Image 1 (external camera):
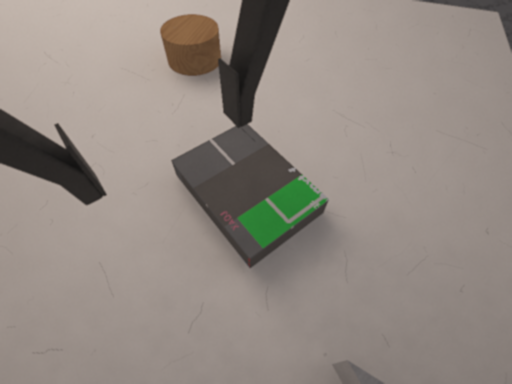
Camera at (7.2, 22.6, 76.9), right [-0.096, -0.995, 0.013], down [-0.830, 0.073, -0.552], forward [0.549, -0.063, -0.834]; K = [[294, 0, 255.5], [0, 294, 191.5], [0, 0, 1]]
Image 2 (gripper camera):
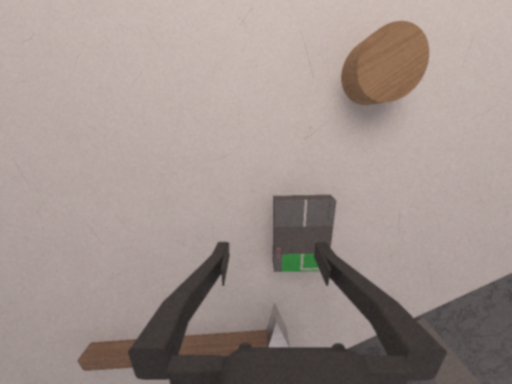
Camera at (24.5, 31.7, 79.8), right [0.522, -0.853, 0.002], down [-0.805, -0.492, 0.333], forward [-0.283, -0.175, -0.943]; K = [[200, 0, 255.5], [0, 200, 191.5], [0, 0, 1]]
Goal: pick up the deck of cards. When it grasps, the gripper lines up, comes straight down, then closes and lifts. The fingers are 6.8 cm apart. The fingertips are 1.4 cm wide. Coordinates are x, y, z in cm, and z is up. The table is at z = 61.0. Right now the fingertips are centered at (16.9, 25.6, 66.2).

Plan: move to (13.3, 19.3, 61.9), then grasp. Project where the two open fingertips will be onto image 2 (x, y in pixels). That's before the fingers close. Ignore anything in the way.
(267, 274) and (328, 274)

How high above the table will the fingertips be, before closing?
0.9 cm

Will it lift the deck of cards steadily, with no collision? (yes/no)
no

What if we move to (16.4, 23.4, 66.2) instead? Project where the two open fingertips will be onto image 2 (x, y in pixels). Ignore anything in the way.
(249, 265) and (331, 265)
